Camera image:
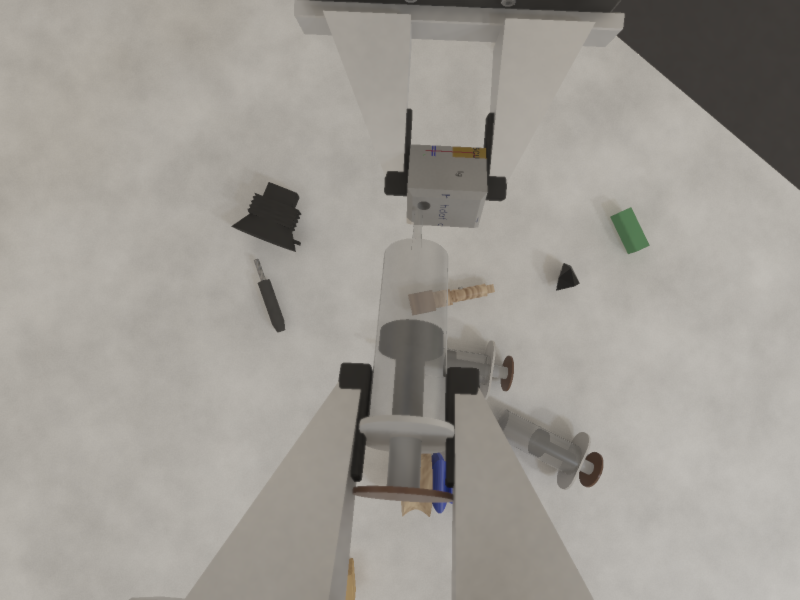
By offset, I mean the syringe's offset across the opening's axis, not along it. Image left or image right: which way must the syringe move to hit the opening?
Image right
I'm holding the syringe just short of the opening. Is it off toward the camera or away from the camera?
It's off away from the camera.
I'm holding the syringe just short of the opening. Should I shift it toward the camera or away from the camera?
I should shift it toward the camera.
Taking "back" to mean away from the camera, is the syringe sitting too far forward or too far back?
too far back
